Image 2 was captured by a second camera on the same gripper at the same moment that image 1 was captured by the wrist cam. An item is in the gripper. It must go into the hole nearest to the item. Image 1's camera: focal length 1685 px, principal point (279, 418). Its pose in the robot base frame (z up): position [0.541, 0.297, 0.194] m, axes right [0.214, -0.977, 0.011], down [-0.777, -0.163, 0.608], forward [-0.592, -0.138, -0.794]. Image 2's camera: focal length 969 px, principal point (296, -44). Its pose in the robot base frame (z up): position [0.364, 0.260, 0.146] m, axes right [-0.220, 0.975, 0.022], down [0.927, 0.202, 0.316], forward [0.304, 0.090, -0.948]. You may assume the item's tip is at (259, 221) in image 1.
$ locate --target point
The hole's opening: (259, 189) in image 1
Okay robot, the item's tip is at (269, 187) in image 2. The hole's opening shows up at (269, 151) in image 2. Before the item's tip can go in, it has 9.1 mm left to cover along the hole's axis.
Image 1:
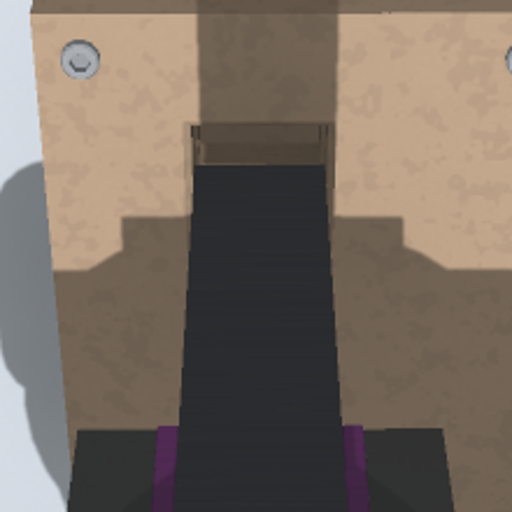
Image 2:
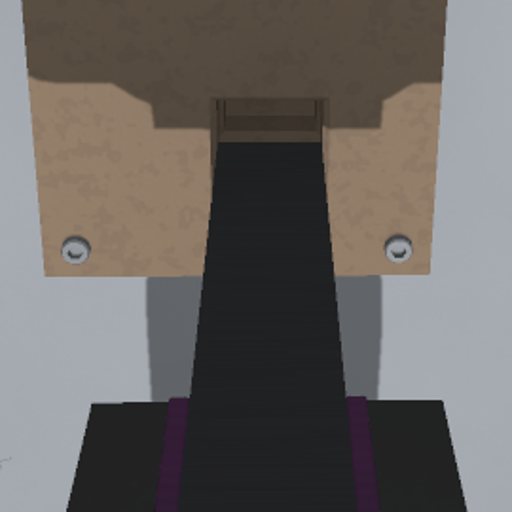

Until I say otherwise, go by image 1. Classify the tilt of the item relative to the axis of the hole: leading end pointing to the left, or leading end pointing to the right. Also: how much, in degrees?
0°

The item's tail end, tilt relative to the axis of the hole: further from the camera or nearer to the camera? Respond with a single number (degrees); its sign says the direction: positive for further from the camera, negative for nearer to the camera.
0

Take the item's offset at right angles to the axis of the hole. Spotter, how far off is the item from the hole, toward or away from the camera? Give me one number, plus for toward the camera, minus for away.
+1 mm

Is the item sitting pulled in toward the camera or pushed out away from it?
Pulled in toward the camera, 1 mm.

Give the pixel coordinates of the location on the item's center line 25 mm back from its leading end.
(260, 341)

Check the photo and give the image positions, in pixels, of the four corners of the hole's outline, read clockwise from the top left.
(190, 129), (328, 129), (325, 246), (194, 246)

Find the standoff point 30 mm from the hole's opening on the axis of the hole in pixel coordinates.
(260, 326)

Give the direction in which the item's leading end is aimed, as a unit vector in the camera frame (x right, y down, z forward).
[-0.01, -0.61, 0.79]

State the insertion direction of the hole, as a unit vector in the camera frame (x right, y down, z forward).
[-0.01, -0.61, 0.79]

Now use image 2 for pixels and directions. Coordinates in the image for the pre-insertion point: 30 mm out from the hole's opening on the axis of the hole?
(269, 270)

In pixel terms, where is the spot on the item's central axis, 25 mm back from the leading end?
(268, 297)

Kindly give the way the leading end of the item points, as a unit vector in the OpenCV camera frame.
[-0.02, -0.32, 0.95]

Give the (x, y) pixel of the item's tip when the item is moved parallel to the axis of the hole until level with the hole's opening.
(269, 156)

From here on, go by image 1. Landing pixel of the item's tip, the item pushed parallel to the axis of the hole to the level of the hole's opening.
(259, 182)

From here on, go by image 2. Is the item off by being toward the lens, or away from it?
Away from the lens, 1 mm.

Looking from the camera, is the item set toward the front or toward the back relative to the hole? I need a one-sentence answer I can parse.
It is set toward the back.
